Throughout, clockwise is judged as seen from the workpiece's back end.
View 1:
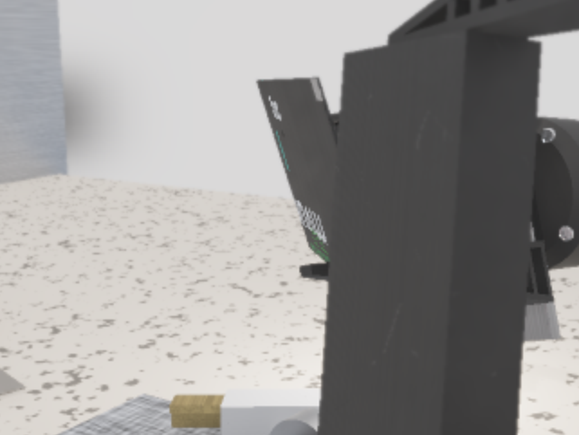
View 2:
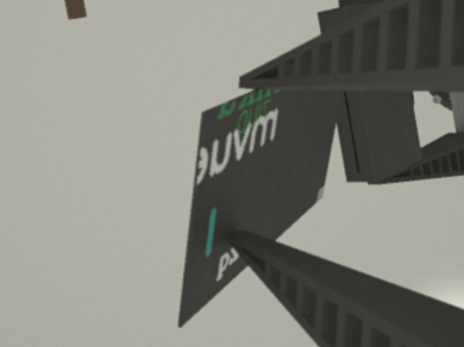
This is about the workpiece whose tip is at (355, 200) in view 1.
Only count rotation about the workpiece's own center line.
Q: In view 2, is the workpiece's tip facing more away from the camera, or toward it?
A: Away
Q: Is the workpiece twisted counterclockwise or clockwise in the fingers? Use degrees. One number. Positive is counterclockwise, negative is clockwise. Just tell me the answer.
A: -13.0
